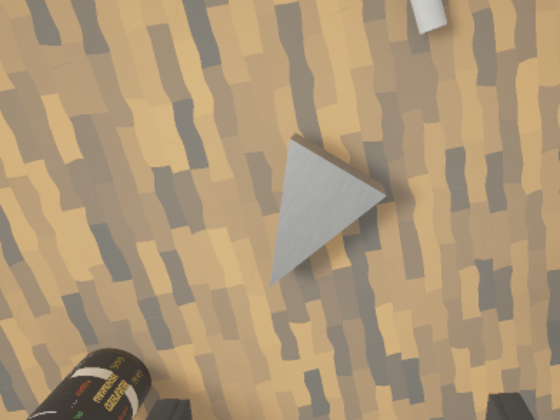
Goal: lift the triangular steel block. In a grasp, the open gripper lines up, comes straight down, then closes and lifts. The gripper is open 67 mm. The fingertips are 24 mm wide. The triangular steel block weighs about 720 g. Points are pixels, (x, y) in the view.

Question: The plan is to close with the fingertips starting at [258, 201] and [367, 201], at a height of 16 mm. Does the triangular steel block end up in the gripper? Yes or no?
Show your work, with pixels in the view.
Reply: Way in: a finger hits the triangular steel block at [371, 189].
Answer: No
